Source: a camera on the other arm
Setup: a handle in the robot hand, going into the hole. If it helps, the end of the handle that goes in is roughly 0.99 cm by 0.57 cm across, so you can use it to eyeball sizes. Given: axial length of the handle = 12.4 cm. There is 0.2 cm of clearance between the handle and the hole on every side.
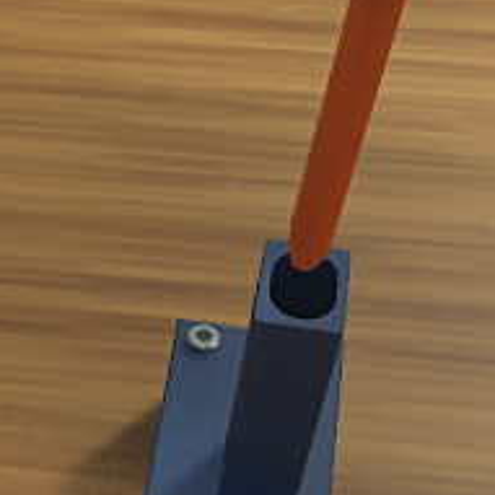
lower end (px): [304, 255]
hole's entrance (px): [303, 284]
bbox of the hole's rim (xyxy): [269, 251, 338, 319]
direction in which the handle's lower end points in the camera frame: [0.00, 0.63, 0.78]
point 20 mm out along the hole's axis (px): [328, 182]
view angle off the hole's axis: 44.7°
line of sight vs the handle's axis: 47.5°
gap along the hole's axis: 10 mm
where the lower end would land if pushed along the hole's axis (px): [293, 303]
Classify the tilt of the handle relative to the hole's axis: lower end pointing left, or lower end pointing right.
left
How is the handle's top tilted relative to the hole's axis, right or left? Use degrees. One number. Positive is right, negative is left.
2.0
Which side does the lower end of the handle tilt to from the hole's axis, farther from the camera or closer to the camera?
closer
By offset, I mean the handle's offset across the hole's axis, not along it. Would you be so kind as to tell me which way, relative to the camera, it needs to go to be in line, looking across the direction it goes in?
Away from the camera
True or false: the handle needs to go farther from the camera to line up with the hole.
True
